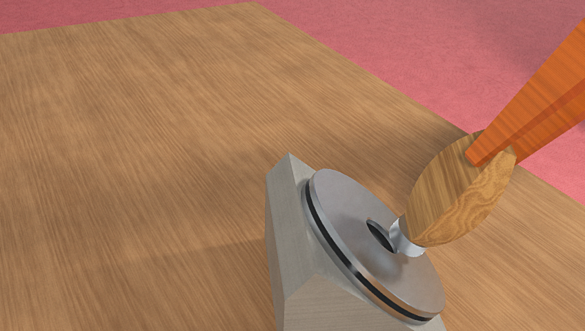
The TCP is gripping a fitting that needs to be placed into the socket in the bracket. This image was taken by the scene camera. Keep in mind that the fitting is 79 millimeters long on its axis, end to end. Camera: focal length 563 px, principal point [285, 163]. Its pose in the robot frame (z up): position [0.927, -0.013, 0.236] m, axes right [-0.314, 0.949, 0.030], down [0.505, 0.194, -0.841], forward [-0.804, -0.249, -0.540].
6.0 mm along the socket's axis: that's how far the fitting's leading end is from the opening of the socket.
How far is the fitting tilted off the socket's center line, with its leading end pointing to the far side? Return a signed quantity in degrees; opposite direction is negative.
19
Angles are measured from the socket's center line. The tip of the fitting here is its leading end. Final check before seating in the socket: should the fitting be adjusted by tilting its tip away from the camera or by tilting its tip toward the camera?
It should be adjusted by tilting its tip 19° toward the camera.
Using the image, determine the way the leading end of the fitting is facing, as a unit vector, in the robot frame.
[-0.02, -0.44, -0.90]
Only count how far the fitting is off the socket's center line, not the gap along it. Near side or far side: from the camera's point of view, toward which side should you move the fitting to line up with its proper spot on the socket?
Near side
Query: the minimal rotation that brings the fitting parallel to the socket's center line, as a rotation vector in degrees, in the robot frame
[-10, -15, 8]
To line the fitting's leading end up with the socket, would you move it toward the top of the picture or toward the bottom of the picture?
Up
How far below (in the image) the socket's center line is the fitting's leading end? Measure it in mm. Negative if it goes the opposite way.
10.1
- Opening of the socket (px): [382, 235]
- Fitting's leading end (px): [405, 240]
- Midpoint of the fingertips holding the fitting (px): [480, 166]
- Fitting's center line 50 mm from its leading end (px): [463, 182]
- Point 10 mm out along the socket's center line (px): [396, 223]
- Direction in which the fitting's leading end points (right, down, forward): [-0.44, 0.66, 0.61]
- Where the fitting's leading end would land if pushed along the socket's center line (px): [397, 247]
